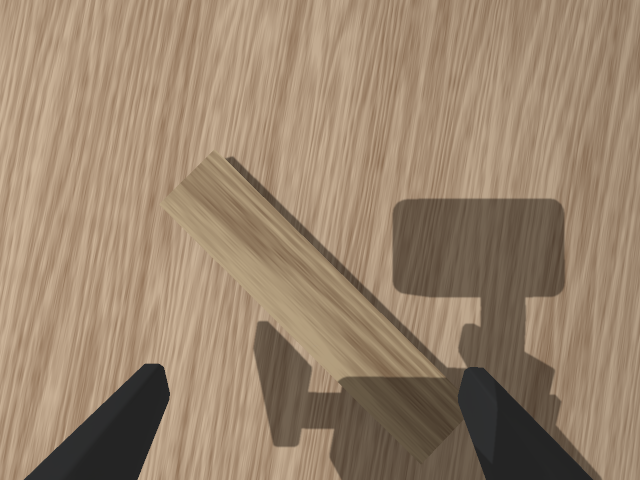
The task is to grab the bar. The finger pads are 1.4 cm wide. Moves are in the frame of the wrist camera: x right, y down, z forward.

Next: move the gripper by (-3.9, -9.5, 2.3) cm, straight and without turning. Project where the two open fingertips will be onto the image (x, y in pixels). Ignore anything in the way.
(89, 85) and (324, 90)

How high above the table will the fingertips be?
4.2 cm

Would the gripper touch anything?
No

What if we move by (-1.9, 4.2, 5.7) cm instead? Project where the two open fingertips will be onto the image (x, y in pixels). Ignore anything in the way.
(185, 416) and (366, 417)

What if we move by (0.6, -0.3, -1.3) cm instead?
(166, 392) and (508, 395)

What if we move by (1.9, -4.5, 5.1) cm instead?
(264, 228) and (452, 231)

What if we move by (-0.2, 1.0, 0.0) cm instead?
(160, 414) and (454, 417)

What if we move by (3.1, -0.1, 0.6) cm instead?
(279, 368) and (554, 371)
